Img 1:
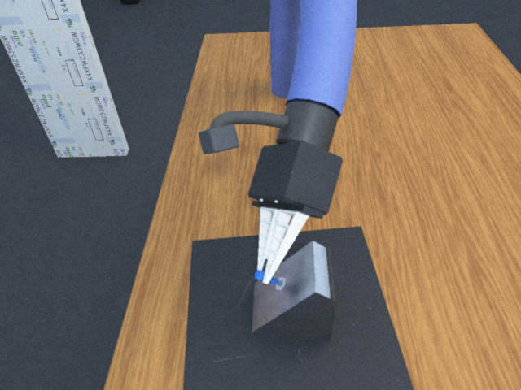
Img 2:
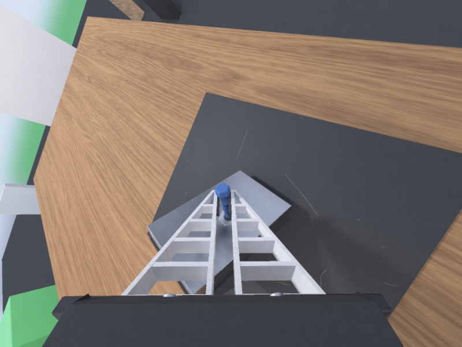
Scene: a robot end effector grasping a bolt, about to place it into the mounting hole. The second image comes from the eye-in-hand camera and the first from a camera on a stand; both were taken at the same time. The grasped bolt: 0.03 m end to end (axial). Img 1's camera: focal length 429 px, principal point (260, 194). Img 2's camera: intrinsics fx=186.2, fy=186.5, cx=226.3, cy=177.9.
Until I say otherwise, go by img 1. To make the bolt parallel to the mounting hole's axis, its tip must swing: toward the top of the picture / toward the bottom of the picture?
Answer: Down
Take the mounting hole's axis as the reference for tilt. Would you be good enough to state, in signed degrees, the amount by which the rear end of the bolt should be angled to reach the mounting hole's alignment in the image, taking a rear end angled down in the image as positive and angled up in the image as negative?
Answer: -3°
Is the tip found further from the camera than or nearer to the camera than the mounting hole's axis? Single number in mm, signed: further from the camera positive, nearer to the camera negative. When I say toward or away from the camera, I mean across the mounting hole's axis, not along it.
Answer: 0
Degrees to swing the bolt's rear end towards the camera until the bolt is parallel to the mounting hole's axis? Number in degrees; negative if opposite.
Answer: -10
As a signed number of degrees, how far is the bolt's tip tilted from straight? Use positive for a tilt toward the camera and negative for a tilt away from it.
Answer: -10°
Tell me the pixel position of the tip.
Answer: (277, 282)
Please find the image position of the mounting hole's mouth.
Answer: (279, 283)
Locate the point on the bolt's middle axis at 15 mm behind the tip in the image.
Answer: (267, 278)
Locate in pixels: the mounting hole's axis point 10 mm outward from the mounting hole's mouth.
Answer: (272, 279)
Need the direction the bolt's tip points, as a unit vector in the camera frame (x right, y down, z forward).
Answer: [0.73, 0.40, 0.55]
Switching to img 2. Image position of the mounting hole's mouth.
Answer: (228, 217)
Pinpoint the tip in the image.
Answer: (228, 214)
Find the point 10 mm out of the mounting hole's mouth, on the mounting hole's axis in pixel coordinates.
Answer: (228, 209)
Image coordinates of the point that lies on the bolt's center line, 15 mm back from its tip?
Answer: (225, 201)
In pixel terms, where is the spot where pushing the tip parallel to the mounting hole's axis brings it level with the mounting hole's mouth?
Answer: (228, 216)
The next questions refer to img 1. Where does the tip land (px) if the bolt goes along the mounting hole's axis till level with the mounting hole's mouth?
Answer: (279, 283)
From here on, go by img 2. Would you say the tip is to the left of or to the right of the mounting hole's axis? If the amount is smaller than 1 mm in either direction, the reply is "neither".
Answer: neither
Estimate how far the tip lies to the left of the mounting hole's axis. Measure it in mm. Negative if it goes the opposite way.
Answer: 0
